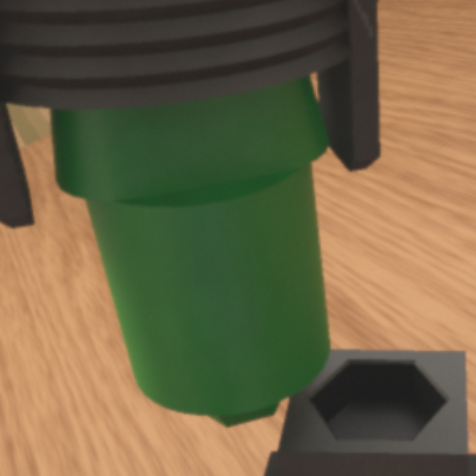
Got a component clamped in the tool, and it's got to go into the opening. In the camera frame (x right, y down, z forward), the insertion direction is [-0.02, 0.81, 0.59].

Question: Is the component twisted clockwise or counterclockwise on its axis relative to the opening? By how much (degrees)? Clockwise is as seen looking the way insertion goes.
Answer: counterclockwise, 23°
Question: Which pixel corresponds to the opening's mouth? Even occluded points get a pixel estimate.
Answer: (378, 397)
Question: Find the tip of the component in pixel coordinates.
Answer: (242, 396)
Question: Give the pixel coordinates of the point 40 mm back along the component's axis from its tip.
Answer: (184, 91)
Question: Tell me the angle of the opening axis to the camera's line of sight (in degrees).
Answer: 50°
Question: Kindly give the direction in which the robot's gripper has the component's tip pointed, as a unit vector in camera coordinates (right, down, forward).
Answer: [0.00, 0.81, 0.59]
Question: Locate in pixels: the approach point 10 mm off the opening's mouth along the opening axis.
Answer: (376, 334)
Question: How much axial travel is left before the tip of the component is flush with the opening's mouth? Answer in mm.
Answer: 0 mm
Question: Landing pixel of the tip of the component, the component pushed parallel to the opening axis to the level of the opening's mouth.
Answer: (242, 398)
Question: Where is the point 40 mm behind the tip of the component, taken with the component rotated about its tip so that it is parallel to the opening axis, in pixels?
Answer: (194, 91)
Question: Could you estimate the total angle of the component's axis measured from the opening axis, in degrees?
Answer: 1°
